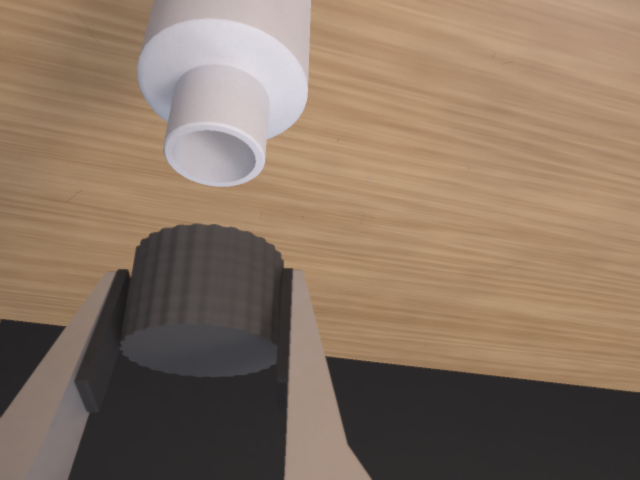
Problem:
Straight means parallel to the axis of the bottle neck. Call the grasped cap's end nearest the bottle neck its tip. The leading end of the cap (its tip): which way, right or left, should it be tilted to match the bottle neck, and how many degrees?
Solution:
Right, 2°
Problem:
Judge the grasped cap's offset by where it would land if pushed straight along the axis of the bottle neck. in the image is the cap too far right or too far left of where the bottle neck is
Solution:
too far right
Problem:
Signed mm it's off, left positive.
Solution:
-2.2 mm
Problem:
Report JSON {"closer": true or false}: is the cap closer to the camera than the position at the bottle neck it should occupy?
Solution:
{"closer": false}
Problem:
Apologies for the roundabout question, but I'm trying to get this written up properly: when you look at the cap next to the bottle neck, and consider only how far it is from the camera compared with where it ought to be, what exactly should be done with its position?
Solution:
Move it closer to the camera
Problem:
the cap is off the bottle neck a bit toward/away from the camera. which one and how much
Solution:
away, 0.9 mm
